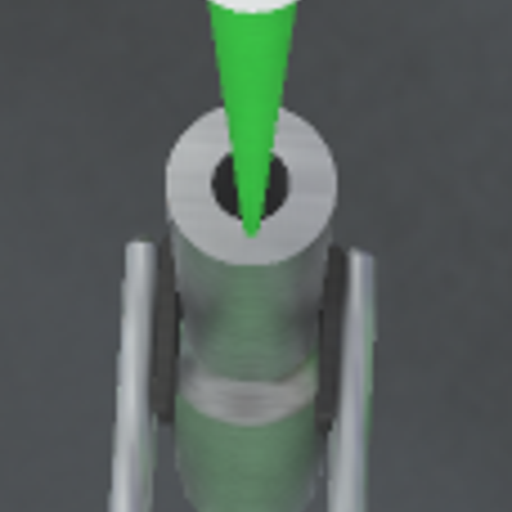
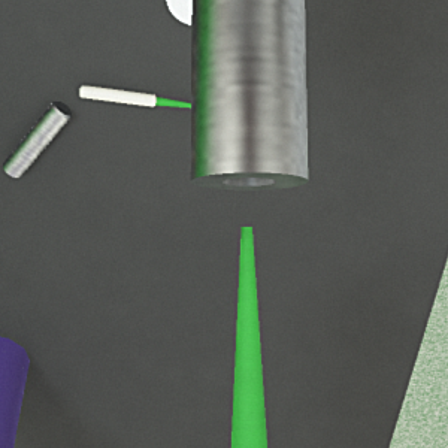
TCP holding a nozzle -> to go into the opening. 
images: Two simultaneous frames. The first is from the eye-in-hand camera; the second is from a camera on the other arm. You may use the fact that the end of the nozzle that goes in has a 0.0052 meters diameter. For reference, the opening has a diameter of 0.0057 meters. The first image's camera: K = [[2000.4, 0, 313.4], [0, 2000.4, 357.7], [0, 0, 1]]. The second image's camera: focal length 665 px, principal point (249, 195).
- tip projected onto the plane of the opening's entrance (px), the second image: (246, 174)
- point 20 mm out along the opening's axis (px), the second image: (250, 378)
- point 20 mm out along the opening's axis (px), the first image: (251, 80)
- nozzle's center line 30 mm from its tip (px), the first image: (252, 17)
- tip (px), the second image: (246, 227)

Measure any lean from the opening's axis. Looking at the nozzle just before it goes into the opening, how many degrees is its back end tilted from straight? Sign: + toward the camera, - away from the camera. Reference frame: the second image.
-5.5°

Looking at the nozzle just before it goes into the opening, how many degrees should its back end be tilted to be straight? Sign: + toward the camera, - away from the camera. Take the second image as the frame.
+5.5°
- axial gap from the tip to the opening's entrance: 5 mm
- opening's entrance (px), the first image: (251, 183)
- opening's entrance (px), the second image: (249, 182)

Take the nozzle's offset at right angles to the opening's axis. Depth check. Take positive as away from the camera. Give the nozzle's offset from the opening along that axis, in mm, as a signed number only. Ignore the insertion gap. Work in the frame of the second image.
-5
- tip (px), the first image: (251, 230)
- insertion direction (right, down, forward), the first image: [-0.03, 0.23, 0.97]
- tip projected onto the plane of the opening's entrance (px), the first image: (251, 251)
